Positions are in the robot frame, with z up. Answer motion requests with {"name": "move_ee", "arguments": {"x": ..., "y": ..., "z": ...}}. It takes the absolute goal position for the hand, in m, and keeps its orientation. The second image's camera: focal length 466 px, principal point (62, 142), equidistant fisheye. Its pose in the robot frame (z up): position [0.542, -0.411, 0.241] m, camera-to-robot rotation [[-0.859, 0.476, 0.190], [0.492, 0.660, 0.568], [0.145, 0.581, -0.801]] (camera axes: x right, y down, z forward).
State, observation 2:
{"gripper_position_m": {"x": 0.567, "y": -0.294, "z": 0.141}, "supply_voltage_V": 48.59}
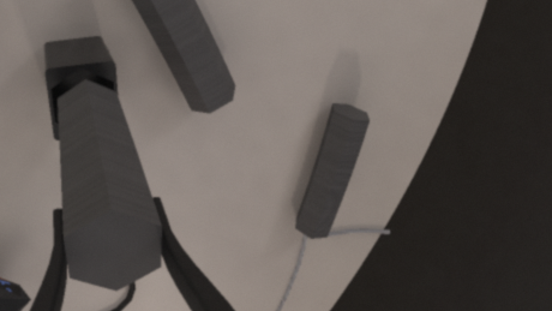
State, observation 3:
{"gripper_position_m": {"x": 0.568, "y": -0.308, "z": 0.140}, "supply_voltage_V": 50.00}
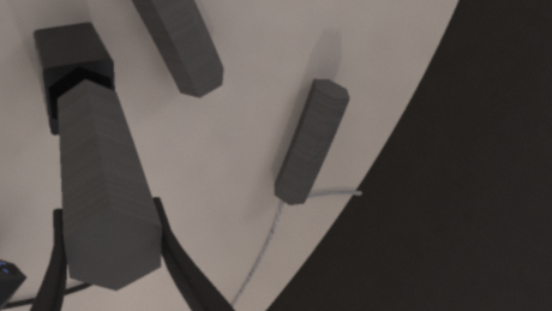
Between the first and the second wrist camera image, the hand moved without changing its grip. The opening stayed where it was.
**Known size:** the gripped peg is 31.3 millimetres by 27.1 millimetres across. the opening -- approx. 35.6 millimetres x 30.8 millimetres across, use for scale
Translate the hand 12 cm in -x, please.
{"name": "move_ee", "arguments": {"x": 0.448, "y": -0.308, "z": 0.140}}
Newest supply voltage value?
50.00 V
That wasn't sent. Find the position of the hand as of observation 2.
{"x": 0.567, "y": -0.294, "z": 0.141}
